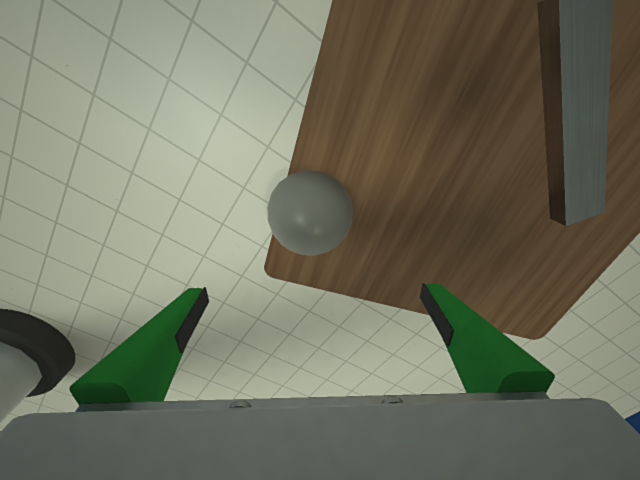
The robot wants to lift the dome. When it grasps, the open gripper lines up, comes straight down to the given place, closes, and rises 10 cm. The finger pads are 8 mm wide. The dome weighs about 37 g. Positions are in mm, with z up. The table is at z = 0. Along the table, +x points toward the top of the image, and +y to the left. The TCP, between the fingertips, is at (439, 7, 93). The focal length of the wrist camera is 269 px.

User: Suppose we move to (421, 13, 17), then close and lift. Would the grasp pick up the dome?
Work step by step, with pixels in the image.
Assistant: Open fingertips: (242, 246) and (368, 245)
Their height above the table: 17 mm
Way in: clear.
The fingers overlap it by 10 mm from their tips.
They meet a corner or a slope.
That's too steep for friction to hold.
Answer: No.

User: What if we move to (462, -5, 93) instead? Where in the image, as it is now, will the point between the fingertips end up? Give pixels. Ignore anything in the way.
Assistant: (346, 241)

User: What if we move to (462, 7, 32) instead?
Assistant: (313, 195)
